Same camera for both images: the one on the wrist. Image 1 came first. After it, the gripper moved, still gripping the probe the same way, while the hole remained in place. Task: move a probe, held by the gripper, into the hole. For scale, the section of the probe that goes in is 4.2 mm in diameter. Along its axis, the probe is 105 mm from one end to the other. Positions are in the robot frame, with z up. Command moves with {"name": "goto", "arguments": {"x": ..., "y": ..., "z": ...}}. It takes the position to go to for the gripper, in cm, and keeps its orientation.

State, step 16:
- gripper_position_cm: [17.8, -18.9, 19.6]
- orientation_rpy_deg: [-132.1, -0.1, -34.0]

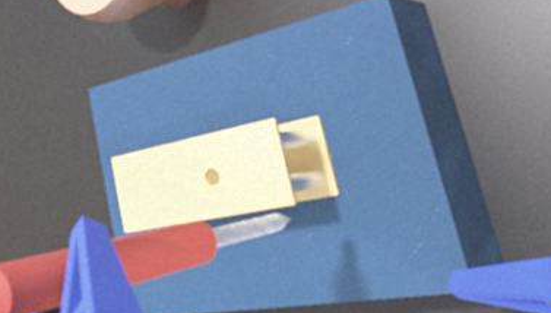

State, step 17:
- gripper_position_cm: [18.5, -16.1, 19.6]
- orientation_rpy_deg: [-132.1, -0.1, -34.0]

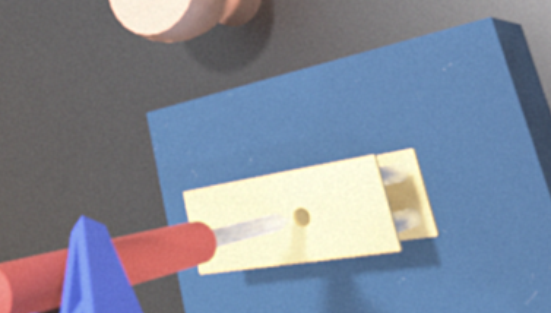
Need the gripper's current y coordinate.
-16.1 cm

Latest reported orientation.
[-132.1, -0.1, -34.0]

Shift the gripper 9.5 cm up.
{"name": "goto", "arguments": {"x": 18.5, "y": -16.1, "z": 29.1}}

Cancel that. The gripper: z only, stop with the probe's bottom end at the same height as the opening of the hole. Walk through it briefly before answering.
Now at [18.5, -16.1, 19.6]
Move by [0.0, 0.0, -0.6]
x: 18.5 + 0.0 = 18.5
y: -16.1 + 0.0 = -16.1
z: 19.6 - 0.6 = 19.0
So: {"name": "goto", "arguments": {"x": 18.5, "y": -16.1, "z": 19.0}}
